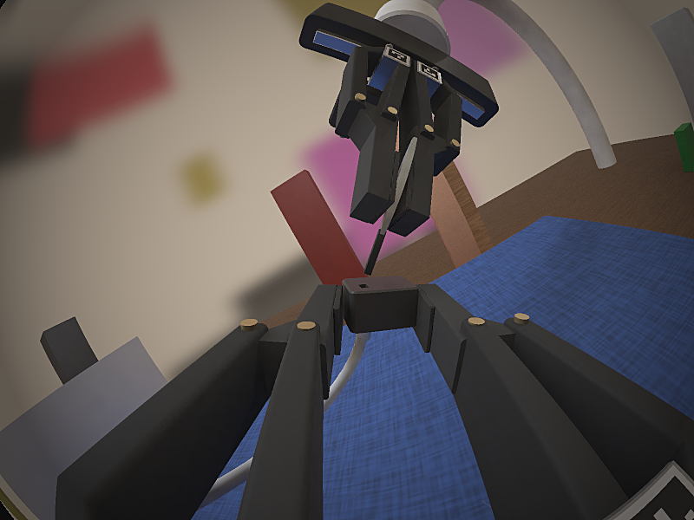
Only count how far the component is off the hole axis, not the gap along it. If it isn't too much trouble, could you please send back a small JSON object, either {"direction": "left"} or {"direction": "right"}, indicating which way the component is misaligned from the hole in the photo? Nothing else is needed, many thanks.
{"direction": "right"}
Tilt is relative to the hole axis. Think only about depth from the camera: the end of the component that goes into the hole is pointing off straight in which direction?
Toward the camera
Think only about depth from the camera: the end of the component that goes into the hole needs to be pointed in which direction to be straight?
Away from the camera
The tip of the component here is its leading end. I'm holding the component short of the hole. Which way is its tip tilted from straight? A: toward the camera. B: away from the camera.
A
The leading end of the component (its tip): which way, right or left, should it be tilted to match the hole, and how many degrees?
Right, 19.6°
